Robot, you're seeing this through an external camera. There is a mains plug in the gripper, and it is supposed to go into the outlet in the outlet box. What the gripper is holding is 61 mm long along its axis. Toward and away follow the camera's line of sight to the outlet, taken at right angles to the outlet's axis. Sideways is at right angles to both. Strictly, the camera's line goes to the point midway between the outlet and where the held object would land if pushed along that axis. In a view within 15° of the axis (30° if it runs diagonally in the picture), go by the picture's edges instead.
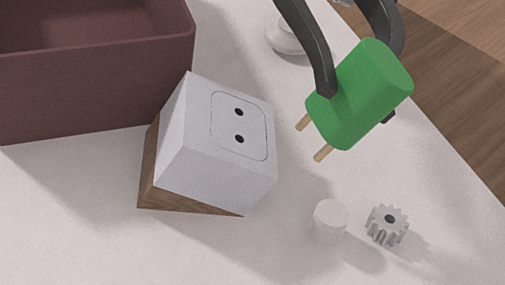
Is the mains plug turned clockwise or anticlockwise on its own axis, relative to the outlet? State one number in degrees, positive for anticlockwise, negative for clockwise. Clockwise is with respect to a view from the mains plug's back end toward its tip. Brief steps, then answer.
Across its tip, its midline runs from x=295, y=125 to x=318, y=163
Matched to the outlet, that would run from x=304, y=127 to x=309, y=161
So it's rolled about 29° anticlockwise
Answer: 29

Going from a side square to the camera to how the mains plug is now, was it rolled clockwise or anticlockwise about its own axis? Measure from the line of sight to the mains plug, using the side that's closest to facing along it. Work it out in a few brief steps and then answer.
Across its tip, its midline runs from x=295, y=125 to x=318, y=163
Square to the camera, that would run from x=290, y=127 to x=323, y=160
So it's rolled about 25° clockwise
Answer: Clockwise

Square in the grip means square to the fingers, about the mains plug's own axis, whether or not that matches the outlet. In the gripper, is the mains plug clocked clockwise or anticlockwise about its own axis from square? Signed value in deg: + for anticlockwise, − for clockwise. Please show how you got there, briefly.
Across its tip, its midline runs from x=295, y=125 to x=318, y=163
Square in the fingers, that would run from x=304, y=127 to x=309, y=161
So it's rolled about 29° anticlockwise
Answer: 29

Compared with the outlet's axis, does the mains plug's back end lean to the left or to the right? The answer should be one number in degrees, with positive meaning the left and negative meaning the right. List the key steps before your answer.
Tip at x=306, y=143
50 mm back along its center line: x=372, y=79
If it were straight, that would be at x=369, y=77
The difference has a component of 3.5 px to the right
At about 2.25 px/mm, that's 3.5 / 2.25 = 1.6 mm
Its back end leans asin(1.6 / 50) = 2° that way, so its tip points to the left
Answer: -2

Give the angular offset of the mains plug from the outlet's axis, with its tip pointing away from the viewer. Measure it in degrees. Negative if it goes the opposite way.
-1

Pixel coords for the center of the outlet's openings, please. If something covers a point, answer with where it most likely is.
x=239, y=125

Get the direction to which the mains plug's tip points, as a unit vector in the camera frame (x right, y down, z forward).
[-0.47, 0.61, 0.64]

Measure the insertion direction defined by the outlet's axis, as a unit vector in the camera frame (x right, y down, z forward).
[-0.44, 0.62, 0.65]

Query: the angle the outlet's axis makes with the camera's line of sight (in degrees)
52°

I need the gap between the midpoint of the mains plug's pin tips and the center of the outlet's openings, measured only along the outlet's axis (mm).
12.4 mm

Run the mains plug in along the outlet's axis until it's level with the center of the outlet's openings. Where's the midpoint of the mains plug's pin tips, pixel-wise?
x=293, y=158

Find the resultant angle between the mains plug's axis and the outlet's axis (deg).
2°
